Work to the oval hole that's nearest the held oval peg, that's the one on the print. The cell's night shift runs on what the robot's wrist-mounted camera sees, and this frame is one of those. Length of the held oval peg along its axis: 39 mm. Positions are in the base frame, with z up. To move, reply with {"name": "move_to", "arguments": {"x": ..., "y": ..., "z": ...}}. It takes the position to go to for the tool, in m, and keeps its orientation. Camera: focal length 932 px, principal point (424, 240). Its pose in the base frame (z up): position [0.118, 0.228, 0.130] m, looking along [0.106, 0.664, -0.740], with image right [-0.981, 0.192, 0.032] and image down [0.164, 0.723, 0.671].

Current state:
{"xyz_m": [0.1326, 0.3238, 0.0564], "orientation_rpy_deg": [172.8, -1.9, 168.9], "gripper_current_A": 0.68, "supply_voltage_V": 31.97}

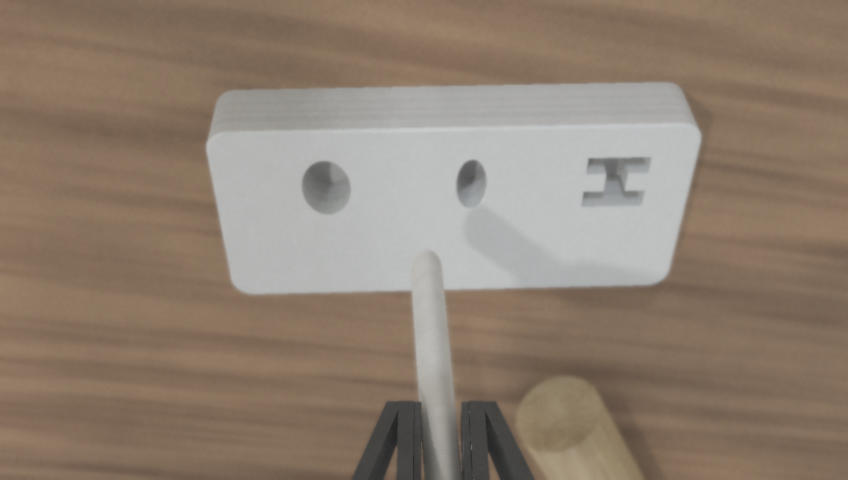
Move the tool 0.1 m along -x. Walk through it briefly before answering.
Now at [0.1326, 0.3238, 0.0564]
Move by [-0.1000, 0.0000, 0.0000]
x: 0.1326 - 0.1000 = 0.0326
y: 0.3238 + 0.0000 = 0.3238
z: 0.0564 + 0.0000 = 0.0564
Answer: {"name": "move_to", "arguments": {"x": 0.0326, "y": 0.3238, "z": 0.0564}}
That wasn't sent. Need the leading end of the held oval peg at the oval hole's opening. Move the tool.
{"name": "move_to", "arguments": {"x": 0.1246, "y": 0.3242, "z": 0.0377}}
